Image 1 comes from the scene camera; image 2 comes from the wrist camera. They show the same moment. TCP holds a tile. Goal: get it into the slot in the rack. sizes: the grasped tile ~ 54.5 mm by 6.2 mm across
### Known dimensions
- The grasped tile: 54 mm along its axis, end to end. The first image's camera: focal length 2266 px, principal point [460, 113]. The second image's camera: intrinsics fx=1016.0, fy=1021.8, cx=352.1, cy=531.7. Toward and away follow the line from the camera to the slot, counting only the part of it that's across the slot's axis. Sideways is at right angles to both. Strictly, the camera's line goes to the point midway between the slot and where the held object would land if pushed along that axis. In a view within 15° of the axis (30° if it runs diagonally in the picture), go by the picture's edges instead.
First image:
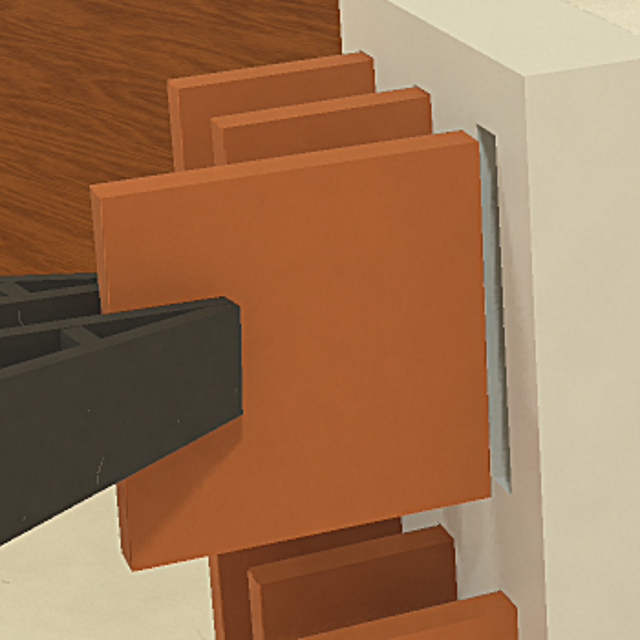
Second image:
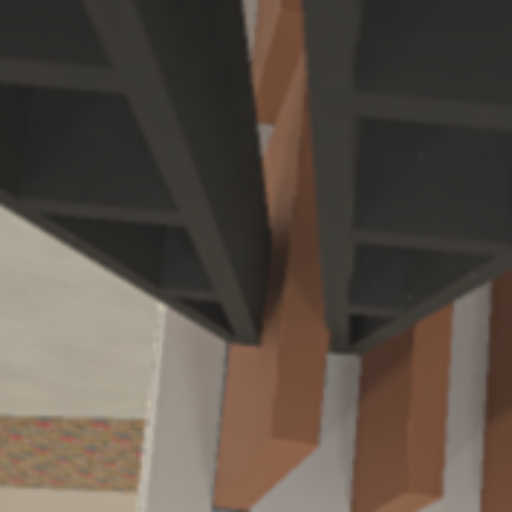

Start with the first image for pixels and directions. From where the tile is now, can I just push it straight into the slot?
Yes. It's lined up and straight, so guide it straight in.
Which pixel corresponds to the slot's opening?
[494, 312]
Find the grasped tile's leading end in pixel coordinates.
[477, 316]
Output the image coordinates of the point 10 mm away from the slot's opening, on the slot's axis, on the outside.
[430, 325]
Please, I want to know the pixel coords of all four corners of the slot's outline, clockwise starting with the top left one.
[476, 123], [495, 135], [511, 496], [493, 478]
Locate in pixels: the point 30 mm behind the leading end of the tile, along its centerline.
[278, 352]
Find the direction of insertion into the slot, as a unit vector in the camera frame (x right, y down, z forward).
[0.92, -0.15, 0.35]
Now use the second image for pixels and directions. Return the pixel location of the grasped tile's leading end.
[246, 356]
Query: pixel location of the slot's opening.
[244, 360]
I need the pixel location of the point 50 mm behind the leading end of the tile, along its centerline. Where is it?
[308, 242]
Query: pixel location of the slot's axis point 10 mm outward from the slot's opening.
[252, 343]
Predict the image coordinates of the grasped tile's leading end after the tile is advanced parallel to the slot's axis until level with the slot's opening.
[244, 360]
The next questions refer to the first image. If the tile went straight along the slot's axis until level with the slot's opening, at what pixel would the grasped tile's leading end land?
[494, 313]
